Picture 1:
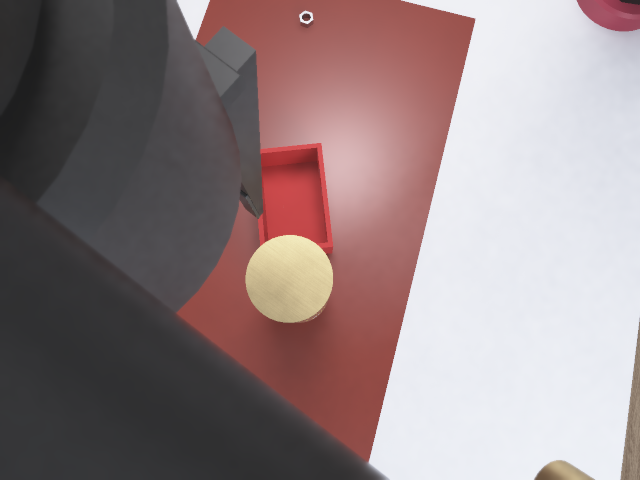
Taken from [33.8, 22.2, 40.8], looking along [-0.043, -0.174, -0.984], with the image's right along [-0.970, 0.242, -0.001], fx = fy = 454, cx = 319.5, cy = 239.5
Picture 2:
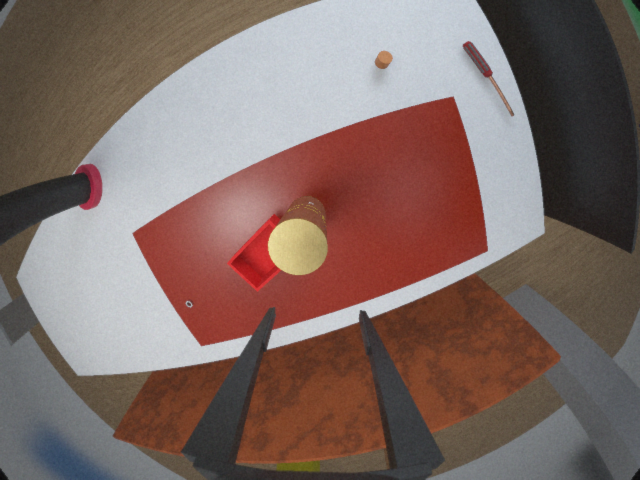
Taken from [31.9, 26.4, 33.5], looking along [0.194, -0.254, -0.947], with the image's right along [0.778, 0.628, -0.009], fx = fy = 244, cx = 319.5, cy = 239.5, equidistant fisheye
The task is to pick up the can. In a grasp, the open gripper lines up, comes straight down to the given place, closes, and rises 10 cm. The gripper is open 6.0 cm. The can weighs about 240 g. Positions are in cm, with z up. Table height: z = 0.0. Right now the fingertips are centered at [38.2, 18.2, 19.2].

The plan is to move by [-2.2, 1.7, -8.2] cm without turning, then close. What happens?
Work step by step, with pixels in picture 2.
Open fingertips: [281, 239] and [342, 241]
Their height above the table: 11.0 cm
Way in: a finger hits the can at [277, 252].
Answer: A finger hits the can on the way in.

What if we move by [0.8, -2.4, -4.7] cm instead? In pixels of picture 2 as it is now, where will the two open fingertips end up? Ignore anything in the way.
[276, 302] and [340, 305]

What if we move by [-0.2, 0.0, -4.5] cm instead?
[282, 281] and [351, 283]

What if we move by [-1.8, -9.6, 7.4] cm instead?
[173, 424] and [249, 443]

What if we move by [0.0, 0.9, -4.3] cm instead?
[289, 276] and [359, 278]

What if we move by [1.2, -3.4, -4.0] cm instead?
[273, 316] and [337, 318]

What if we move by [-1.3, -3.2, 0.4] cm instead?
[238, 329] and [317, 334]

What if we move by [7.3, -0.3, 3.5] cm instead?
[351, 392] and [428, 385]

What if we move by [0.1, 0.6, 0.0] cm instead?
[281, 307] and [365, 309]
